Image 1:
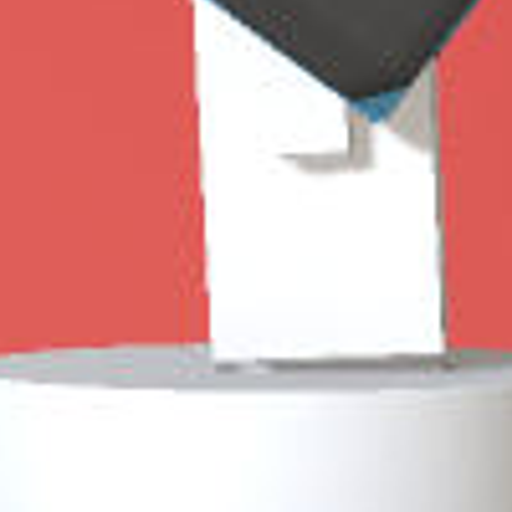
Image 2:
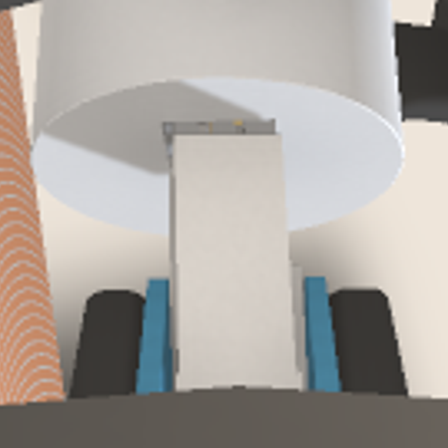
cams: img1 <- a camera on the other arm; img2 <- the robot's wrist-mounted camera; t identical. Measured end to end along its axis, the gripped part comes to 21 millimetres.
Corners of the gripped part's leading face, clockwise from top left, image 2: [174, 131], [281, 131], [266, 183], [168, 183]
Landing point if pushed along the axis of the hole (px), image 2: [222, 152]
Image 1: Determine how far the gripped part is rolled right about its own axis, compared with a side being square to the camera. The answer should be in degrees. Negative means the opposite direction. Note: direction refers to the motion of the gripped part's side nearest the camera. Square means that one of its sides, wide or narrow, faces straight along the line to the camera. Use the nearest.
-6
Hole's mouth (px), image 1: [335, 364]
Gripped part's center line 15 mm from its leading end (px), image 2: [229, 335]
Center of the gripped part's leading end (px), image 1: [335, 354]
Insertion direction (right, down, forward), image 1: [0.00, 1.00, 0.02]
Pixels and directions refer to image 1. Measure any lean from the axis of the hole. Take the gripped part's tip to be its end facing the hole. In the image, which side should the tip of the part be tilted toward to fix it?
Left
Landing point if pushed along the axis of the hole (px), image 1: [335, 364]
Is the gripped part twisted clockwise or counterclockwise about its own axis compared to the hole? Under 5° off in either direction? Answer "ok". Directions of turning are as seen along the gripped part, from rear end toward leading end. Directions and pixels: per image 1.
Clockwise
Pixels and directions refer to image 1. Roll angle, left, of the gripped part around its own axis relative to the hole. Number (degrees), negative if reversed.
7
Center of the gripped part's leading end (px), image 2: [222, 158]
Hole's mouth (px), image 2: [221, 153]
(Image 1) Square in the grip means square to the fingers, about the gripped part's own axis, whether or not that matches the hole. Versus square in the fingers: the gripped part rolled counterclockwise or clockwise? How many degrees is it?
Clockwise, 5°
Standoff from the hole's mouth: 0.5 mm
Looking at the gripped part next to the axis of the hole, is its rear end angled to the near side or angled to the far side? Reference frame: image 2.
Far side
